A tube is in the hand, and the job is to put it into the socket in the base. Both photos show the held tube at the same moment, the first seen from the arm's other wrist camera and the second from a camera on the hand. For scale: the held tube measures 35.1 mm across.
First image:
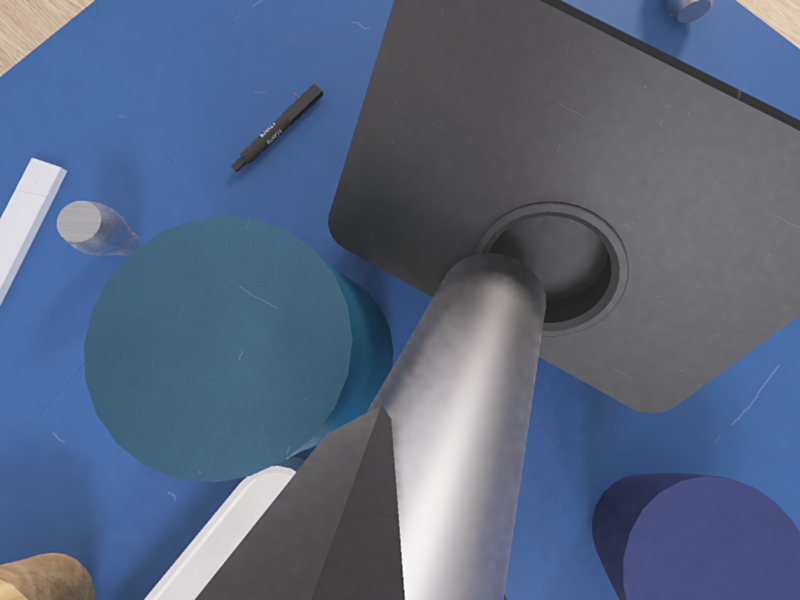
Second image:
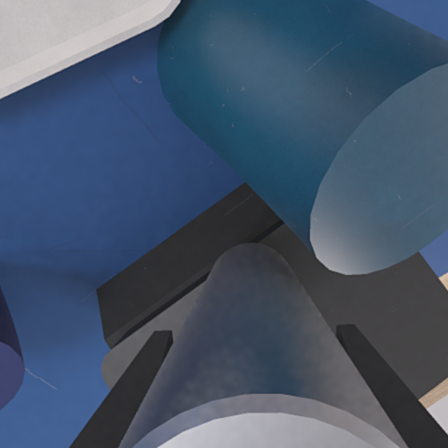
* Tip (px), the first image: (491, 300)
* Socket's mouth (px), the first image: (544, 276)
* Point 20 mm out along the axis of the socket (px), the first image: (540, 309)
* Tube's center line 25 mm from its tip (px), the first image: (476, 343)
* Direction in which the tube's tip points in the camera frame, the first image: [0.35, -0.51, 0.79]
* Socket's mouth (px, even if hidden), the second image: (256, 333)
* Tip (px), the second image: (251, 286)
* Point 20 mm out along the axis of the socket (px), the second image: (257, 354)
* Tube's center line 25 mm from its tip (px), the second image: (252, 302)
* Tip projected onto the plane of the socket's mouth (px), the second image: (251, 285)
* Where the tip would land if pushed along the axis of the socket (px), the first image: (491, 299)
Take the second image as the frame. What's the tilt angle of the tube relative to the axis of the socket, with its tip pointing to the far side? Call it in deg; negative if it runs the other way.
1.1
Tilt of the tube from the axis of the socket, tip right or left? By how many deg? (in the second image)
Left, 0.3°
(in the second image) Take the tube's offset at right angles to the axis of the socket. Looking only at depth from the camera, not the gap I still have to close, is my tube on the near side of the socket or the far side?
It's on the near side.
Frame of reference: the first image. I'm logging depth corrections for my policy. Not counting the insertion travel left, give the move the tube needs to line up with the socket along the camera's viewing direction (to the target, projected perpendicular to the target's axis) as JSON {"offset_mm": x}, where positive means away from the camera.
{"offset_mm": -12.5}
